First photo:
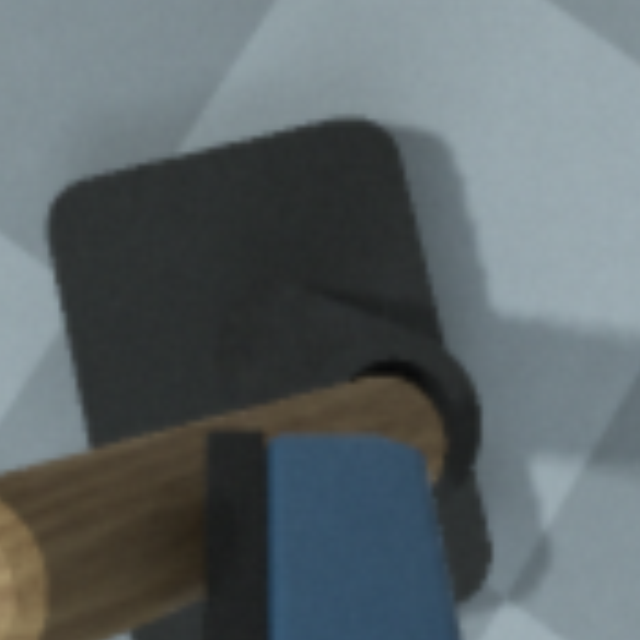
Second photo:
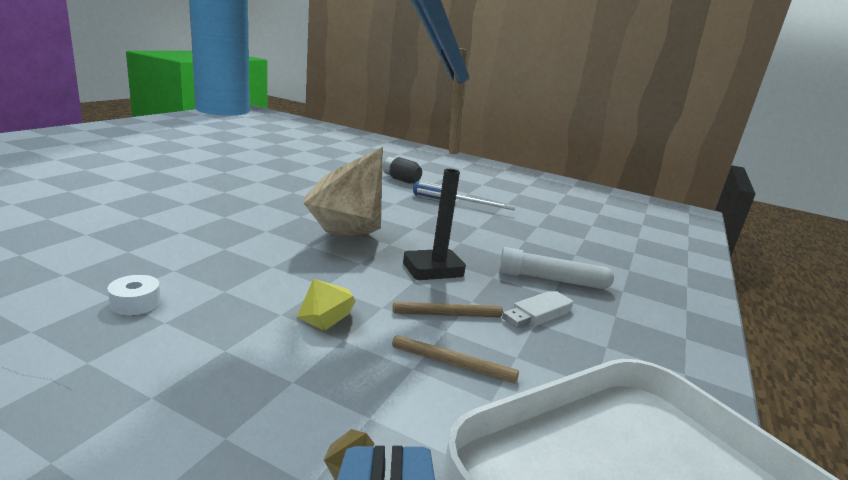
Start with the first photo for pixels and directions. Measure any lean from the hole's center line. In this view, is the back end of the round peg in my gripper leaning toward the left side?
Yes

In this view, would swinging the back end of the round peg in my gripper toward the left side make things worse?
Yes

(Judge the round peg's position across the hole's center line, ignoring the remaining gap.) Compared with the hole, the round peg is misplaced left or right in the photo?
Left

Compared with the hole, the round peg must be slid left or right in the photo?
Right
